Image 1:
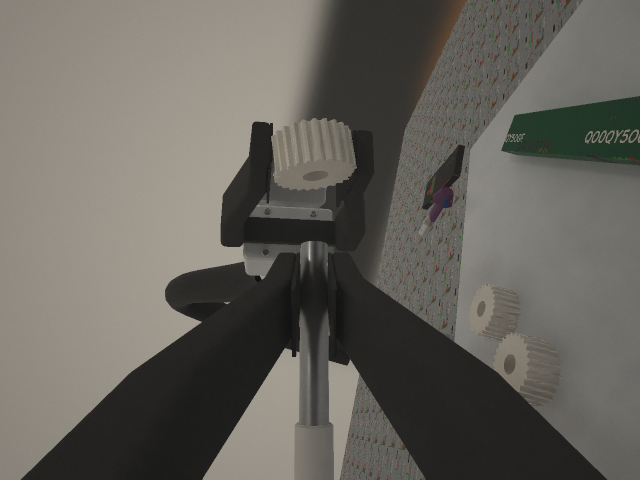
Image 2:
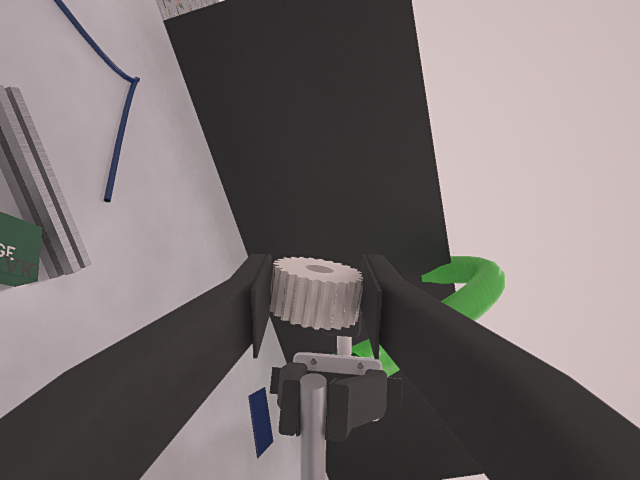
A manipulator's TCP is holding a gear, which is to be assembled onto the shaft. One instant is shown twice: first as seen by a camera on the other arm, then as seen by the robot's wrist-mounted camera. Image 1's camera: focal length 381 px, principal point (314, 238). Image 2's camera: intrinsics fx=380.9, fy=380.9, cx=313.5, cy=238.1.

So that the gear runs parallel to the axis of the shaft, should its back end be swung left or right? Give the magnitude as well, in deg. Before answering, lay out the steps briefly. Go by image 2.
Leading end at (312, 310)
10 mm back along its center line: (316, 286)
If it were straight, that would be at (312, 286)
The difference has a component of 3.8 px right
At about 2.62 px/mm, that's 3.8 / 2.62 = 1.5 mm
Its back end leans asin(1.5 / 10) = 9° that way, so its leading end points left
So: left, 9°
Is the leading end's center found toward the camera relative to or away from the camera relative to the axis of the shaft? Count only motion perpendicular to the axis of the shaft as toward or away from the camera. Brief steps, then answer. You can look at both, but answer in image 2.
Image 2: leading end at (312, 310), shaft at (313, 381)
Image 1: leading end at (315, 176), shaft at (314, 244)
Let g be the gap along the axis, d the offset away from image 2's camera, and s the offset to the right in image 2
s ≈ -0.4 mm
In image 2 it looks 25.5 mm out along the axis: 0.82 g + 0.57 d = 25.5
In image 1 it looks 29.0 mm out along the axis: 0.96 g + 0.28 d + 0.04 s = 29.0
Solving: g = 29.6 mm, d = 2.2 mm
So: away
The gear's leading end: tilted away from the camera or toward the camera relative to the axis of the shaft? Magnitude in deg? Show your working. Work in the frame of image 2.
Leading end at (312, 310)
10 mm back along its center line: (316, 286)
If it were straight, that would be at (312, 286)
The difference has a component of 0.8 px away from the camera
At about 0.96 px/mm, that's 0.8 / 0.96 = 0.8 mm
Its back end leans asin(0.8 / 10) = 5° that way, so its leading end points toward the camera
So: toward, 5°
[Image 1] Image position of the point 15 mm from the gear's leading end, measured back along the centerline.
(310, 143)
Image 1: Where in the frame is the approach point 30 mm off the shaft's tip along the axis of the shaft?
(314, 177)
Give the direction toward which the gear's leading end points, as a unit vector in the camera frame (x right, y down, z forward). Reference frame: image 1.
[0.13, 0.97, -0.20]
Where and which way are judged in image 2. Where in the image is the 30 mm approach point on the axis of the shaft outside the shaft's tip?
(313, 312)
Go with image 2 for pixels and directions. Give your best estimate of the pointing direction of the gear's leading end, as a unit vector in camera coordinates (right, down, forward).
[-0.15, 0.97, 0.16]
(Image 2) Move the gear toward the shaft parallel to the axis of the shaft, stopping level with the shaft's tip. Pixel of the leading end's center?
(312, 378)
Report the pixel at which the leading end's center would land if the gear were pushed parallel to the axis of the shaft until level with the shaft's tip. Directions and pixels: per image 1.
(315, 243)
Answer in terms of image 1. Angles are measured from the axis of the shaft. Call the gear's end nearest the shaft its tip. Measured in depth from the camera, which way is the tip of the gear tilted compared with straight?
Away from the camera
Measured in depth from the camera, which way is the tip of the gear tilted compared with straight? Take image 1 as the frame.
Away from the camera
